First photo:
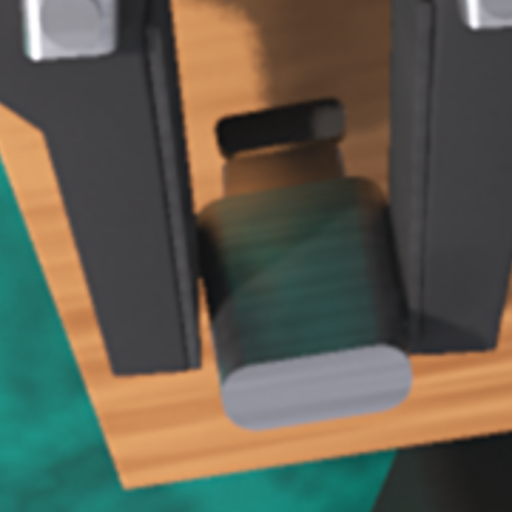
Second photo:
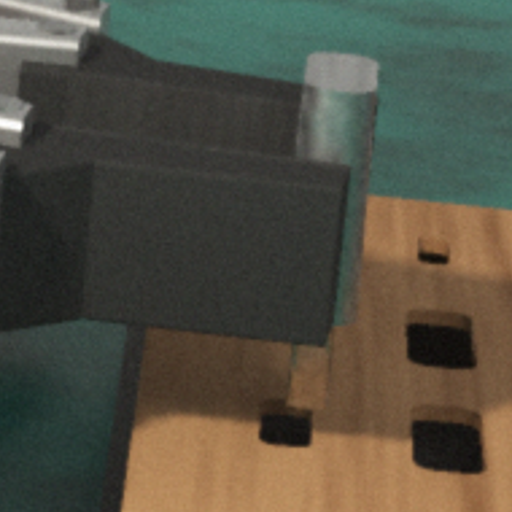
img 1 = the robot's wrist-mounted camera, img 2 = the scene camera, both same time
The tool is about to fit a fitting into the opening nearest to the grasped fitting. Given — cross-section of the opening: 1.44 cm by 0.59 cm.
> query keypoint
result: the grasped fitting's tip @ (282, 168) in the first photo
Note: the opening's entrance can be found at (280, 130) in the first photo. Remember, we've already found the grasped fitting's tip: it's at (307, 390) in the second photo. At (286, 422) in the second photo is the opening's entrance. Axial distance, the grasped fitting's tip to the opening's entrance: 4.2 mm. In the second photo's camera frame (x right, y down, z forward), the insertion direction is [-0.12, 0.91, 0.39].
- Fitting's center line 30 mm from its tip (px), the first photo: (309, 343)
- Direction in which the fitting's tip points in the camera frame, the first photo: [-0.08, -0.71, 0.70]
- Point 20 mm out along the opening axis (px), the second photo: (304, 254)
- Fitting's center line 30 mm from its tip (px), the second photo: (335, 130)
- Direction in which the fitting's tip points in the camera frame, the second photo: [-0.11, 0.93, 0.36]
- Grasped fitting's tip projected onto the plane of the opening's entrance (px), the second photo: (303, 425)
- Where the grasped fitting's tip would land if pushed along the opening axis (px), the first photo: (280, 147)
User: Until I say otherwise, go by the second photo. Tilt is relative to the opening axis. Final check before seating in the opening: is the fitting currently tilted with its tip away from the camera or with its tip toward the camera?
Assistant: It is tilted with its tip 2° toward the camera.
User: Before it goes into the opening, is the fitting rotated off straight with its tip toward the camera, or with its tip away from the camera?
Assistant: It's rotated with its tip toward the camera.
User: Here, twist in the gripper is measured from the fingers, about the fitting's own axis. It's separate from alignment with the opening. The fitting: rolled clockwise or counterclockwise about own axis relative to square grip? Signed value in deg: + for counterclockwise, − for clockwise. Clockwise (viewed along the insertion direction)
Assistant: 5
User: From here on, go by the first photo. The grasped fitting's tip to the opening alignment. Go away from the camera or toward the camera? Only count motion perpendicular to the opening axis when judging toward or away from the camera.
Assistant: Toward
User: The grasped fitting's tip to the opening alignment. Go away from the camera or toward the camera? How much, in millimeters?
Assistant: Toward, 2 mm
